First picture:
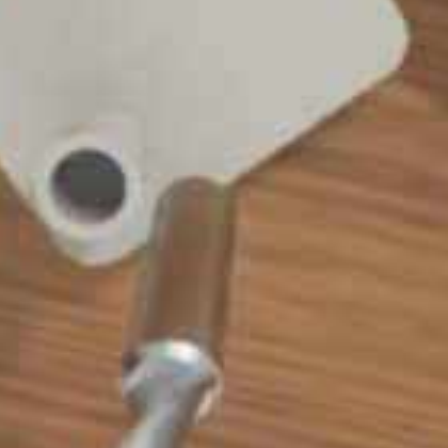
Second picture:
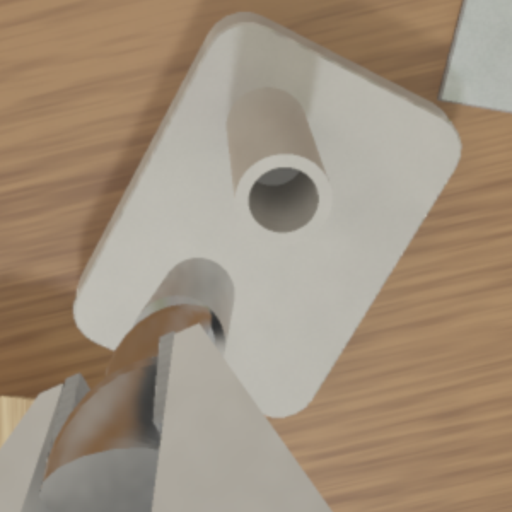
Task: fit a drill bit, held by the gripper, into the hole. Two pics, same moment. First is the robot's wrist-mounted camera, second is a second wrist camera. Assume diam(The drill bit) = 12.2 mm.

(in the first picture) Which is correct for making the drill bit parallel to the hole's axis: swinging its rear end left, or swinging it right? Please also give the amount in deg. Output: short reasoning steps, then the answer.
Leading end at (196, 209)
50 mm back along its center line: (164, 422)
If it were straight, that would be at (201, 293)
The difference has a component of 38.1 px left
At about 9.24 px/mm, that's 38.1 / 9.24 = 4.1 mm
Its rear end leans asin(4.1 / 50) = 5° that way, so its leading end points right
Final answer: 5° right
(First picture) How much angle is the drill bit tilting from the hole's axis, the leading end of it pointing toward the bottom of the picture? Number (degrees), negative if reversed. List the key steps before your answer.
Leading end at (196, 209)
50 mm back along its center line: (164, 422)
If it were straight, that would be at (201, 293)
The difference has a component of 136.1 px toward the bottom of the picture
At about 8.79 px/mm, that's 136.1 / 8.79 = 15.5 mm
Its rear end leans asin(15.5 / 50) = 18° that way, so its leading end points toward the top of the picture
Final answer: -18
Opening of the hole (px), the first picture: (88, 187)
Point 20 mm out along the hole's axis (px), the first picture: (77, 208)
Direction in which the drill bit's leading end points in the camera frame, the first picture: [0.05, -0.56, 0.83]
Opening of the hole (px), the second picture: (283, 200)
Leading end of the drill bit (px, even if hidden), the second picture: (198, 293)
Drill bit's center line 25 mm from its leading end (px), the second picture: (187, 319)
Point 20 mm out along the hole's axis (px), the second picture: (294, 245)
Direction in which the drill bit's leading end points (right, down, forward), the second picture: [0.03, -0.02, 1.00]
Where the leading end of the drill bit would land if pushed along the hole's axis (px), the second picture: (197, 242)
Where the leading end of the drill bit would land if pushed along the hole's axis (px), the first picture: (195, 187)
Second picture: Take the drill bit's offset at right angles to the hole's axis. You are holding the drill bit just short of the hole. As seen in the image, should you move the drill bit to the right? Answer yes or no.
Yes
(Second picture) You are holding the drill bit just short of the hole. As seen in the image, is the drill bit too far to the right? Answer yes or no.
No
